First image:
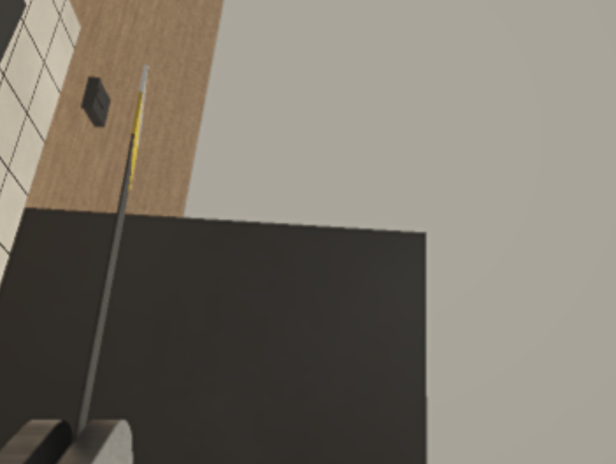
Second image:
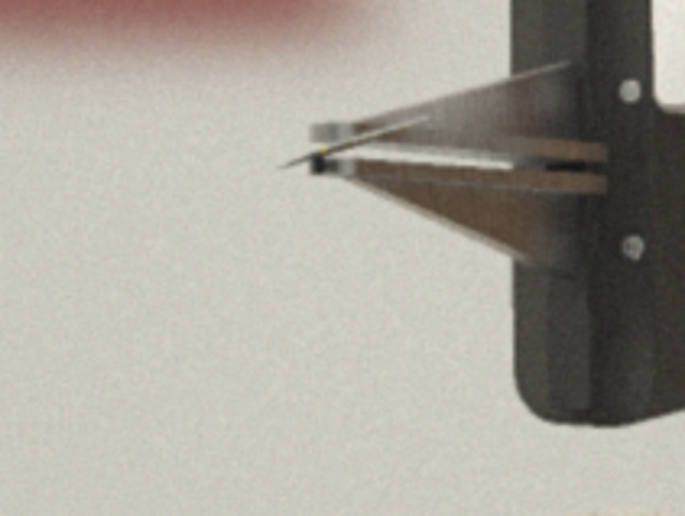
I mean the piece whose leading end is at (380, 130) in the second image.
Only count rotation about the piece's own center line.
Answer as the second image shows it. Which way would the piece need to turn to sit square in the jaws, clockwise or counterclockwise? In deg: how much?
clockwise, 16°
